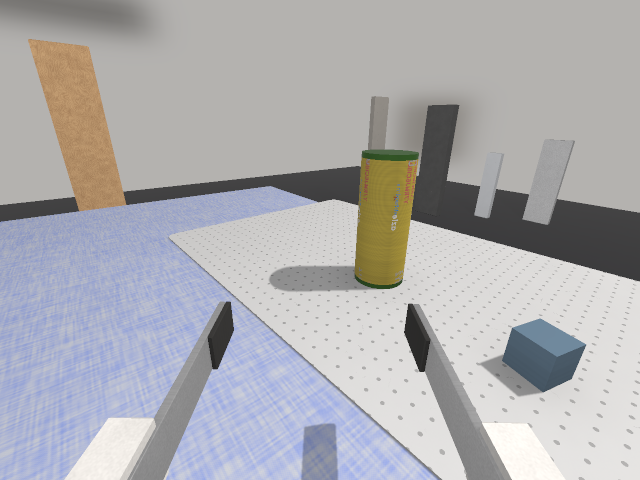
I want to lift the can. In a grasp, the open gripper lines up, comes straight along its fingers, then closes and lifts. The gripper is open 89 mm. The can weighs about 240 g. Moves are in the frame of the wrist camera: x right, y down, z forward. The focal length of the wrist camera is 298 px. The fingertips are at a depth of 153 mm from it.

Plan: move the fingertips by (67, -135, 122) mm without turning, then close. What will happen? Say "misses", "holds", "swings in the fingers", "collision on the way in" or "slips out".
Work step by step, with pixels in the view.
Open fingertips: (343, 136) and (440, 137)
Their height above the table: 147 mm
Way in: clear.
Between the pads: nothing. They close 4 mm to the side of it.
Answer: misses

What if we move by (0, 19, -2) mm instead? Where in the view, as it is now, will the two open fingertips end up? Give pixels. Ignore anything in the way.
(231, 354) and (406, 357)

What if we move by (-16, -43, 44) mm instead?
(228, 233) and (362, 235)
